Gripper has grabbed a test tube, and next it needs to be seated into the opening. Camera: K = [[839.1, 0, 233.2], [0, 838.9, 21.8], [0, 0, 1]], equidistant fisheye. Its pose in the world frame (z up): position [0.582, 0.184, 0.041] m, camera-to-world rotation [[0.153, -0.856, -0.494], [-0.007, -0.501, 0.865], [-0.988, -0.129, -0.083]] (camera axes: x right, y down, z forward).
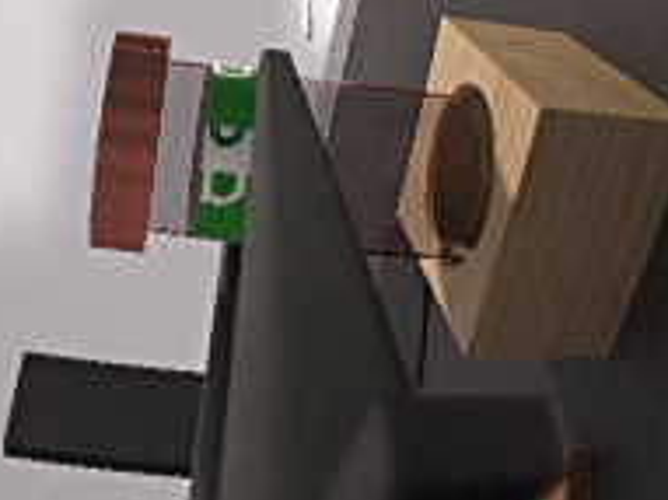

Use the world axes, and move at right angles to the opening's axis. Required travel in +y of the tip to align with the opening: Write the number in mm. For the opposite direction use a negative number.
0.1
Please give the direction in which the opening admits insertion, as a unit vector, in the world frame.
[0.00, 0.00, -1.00]
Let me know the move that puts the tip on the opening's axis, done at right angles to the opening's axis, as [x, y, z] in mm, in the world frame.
[0.6, 0.1, 0.0]
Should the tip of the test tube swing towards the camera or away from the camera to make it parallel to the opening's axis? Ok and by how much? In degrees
0 degrees
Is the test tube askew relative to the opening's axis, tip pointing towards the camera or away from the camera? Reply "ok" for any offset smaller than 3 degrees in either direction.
ok
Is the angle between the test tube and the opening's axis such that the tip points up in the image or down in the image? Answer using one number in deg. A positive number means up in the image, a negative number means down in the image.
0
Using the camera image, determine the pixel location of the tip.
(448, 177)
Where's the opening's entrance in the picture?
(457, 175)
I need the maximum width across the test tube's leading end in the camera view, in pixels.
148
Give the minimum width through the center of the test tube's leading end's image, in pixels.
52
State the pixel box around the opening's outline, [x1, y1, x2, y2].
[427, 88, 492, 262]
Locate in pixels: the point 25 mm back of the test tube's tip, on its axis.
(309, 163)
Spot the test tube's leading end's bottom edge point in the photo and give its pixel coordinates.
(440, 251)
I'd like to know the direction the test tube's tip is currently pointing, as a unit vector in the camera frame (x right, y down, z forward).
[0.99, 0.13, 0.08]
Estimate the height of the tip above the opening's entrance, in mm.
1.4
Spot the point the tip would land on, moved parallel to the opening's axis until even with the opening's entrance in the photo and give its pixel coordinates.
(456, 178)
